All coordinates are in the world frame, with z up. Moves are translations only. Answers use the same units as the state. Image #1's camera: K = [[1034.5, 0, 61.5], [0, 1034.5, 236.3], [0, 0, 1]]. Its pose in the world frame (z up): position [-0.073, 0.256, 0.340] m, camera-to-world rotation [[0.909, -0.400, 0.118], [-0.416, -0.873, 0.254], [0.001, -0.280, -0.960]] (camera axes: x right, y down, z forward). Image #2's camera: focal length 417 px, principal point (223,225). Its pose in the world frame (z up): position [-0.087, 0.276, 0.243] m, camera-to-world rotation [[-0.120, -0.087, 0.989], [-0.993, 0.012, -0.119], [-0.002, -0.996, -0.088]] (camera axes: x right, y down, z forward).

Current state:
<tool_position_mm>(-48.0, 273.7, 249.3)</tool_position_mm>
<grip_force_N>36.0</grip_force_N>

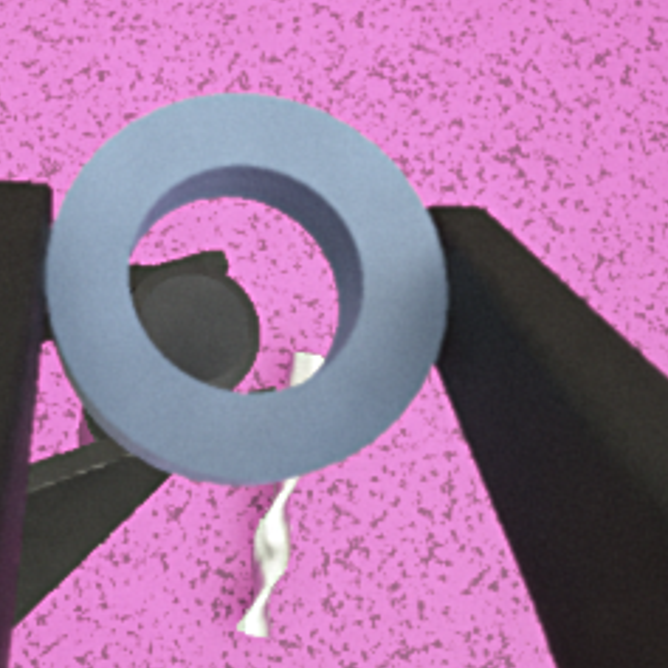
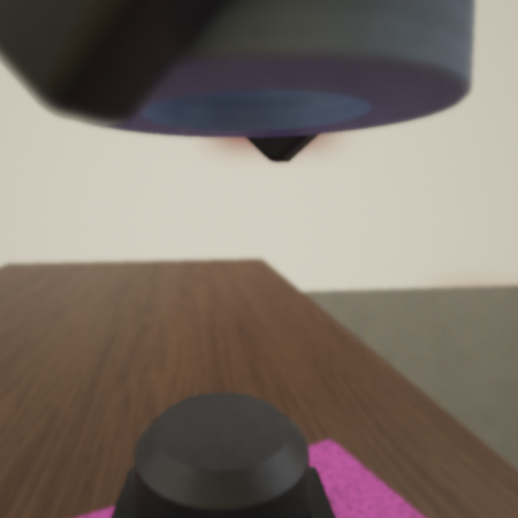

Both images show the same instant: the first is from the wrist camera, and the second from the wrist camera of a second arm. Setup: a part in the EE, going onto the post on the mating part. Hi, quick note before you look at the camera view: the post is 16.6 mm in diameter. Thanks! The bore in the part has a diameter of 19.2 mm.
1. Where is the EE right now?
(-48.0, 273.7, 249.3)
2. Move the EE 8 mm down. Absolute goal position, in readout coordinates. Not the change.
(-48.0, 273.7, 241.3)
